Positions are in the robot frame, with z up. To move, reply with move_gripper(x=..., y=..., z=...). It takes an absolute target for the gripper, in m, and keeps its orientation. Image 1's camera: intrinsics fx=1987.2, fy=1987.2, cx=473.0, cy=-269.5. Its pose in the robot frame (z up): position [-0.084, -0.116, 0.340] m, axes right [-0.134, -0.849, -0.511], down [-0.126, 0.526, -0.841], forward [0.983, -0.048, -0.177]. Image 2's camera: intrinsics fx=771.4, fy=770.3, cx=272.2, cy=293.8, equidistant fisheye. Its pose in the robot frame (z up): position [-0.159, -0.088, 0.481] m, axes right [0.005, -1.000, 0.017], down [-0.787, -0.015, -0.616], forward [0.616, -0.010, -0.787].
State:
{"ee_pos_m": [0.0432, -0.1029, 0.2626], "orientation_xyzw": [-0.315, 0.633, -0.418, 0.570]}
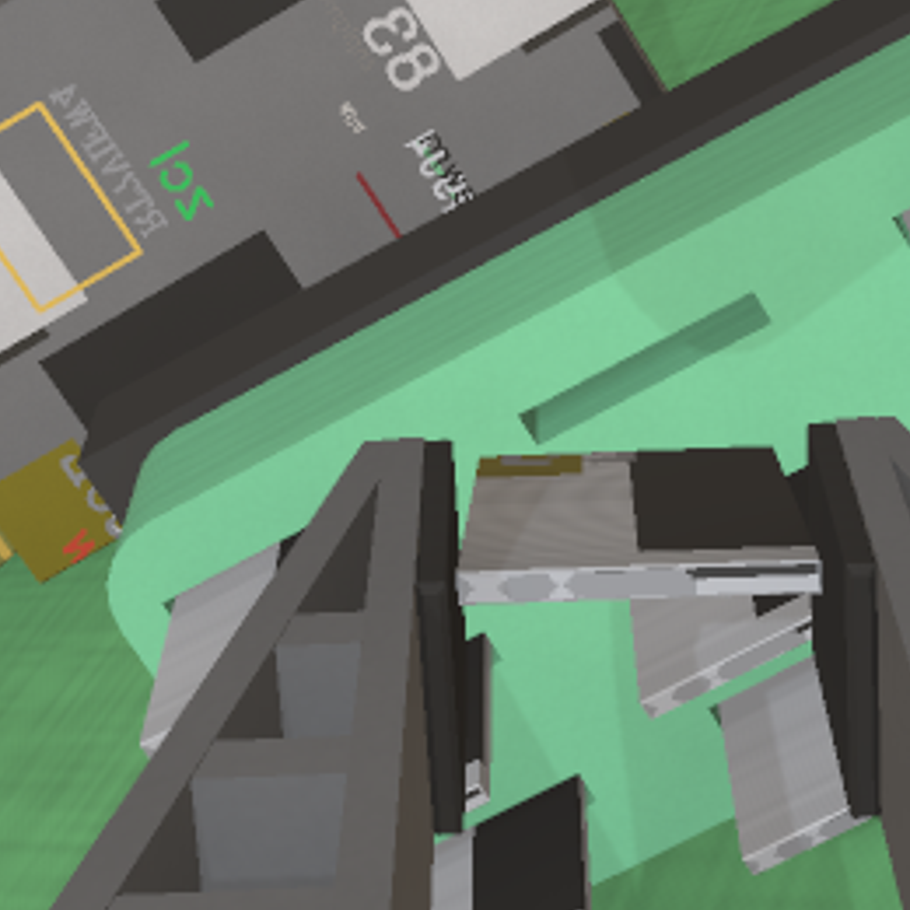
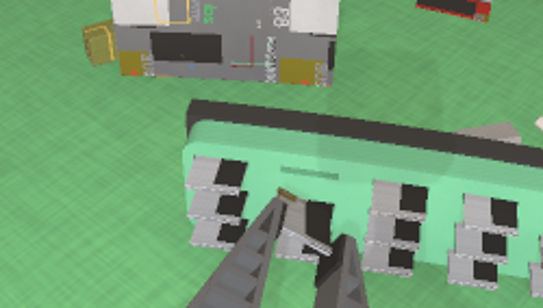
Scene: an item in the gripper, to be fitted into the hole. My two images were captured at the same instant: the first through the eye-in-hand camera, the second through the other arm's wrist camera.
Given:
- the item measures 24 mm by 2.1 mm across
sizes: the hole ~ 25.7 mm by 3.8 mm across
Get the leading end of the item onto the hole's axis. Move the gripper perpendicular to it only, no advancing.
move_gripper(x=0.0432, y=-0.1027, z=0.2556)
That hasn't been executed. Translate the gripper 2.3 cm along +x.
move_gripper(x=0.0662, y=-0.1029, z=0.2626)
